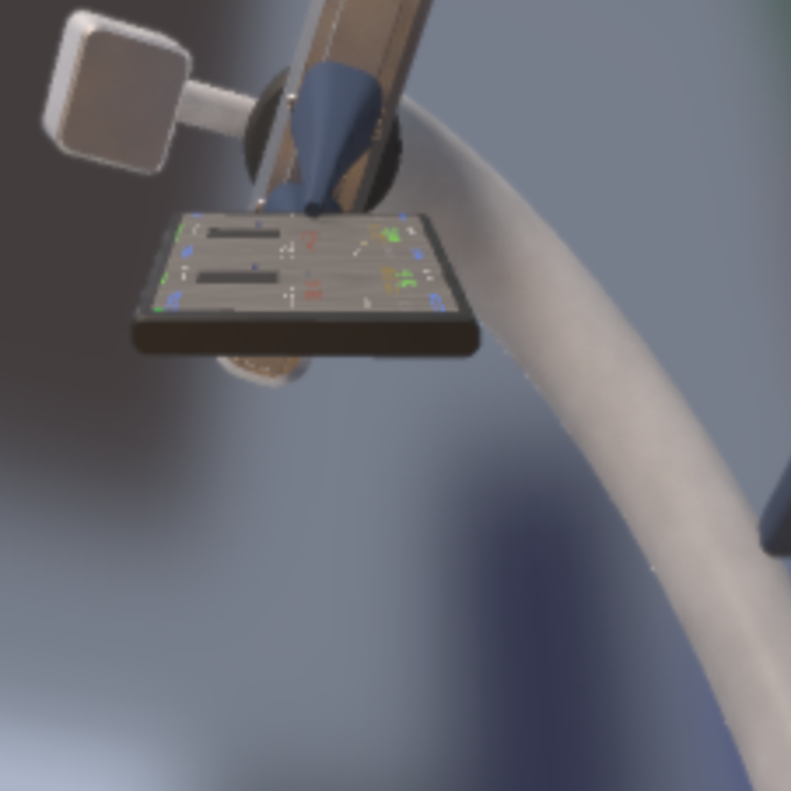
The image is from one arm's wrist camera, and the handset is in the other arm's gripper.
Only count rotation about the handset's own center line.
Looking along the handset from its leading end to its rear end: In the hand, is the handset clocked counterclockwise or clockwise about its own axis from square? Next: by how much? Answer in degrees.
17.6° counterclockwise
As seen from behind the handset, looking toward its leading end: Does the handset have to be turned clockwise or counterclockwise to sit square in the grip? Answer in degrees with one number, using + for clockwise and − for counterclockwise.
-17.6
